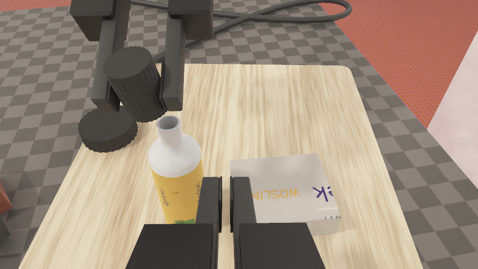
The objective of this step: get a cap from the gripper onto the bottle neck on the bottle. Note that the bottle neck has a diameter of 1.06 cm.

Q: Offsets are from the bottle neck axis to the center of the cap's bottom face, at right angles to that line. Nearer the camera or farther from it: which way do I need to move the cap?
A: Farther from it.

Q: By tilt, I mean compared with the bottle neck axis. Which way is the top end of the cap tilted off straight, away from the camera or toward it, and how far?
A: Toward the camera, 6 degrees

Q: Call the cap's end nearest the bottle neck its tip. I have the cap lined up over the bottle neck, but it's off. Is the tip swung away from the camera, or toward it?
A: Away from the camera.

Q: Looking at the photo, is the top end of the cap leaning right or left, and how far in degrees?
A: Left, 9°

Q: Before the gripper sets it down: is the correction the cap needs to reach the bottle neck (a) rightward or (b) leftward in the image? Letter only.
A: a
